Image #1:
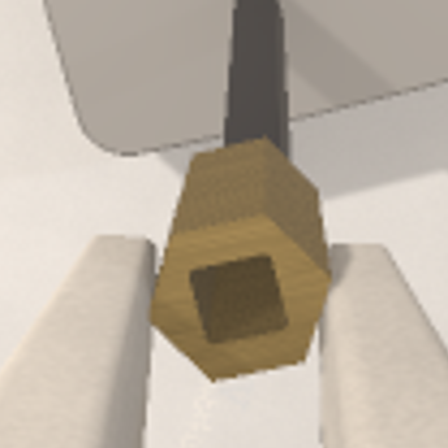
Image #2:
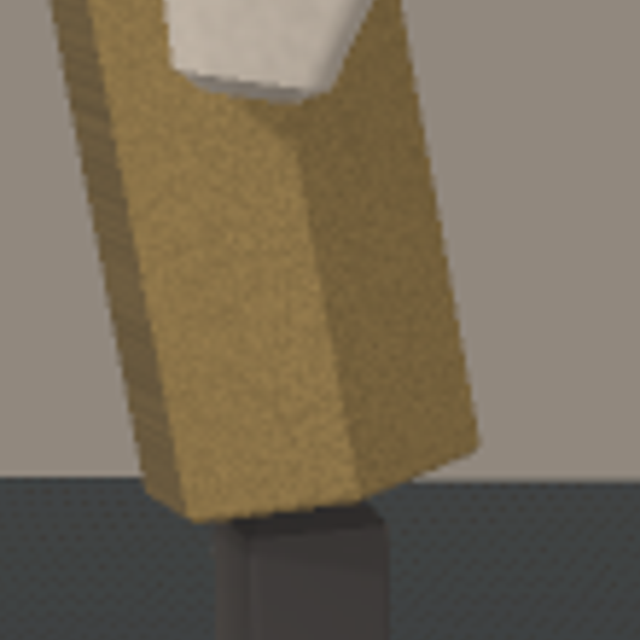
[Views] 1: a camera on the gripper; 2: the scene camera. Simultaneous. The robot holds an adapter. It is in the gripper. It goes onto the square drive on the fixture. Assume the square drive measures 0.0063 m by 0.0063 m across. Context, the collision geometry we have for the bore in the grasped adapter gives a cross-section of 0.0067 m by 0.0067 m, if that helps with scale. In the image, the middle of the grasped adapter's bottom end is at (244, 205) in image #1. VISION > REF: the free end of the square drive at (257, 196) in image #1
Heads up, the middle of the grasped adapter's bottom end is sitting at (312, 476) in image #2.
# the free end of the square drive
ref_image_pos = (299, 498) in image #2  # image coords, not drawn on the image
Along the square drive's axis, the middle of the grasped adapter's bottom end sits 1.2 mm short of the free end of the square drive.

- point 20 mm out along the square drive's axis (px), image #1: (256, 283)
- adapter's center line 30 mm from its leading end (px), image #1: (238, 299)
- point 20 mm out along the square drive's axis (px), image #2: (287, 40)
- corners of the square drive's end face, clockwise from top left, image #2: (224, 493), (340, 481), (374, 503), (257, 515)
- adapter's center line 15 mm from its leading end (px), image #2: (249, 139)
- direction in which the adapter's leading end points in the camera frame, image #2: [0.22, 0.94, 0.27]
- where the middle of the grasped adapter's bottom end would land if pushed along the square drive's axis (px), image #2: (312, 503)
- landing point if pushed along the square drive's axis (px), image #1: (244, 201)
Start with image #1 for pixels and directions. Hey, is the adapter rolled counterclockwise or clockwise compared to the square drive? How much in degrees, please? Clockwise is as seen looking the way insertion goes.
0°
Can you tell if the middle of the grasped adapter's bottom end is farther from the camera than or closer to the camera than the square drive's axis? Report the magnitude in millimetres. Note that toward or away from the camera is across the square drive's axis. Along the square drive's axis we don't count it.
farther, 1 mm
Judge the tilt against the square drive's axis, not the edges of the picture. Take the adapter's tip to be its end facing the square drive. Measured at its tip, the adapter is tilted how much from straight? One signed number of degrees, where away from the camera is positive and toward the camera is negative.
+9°
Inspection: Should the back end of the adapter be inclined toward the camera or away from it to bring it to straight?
The back end should be inclined 9° away from the camera.
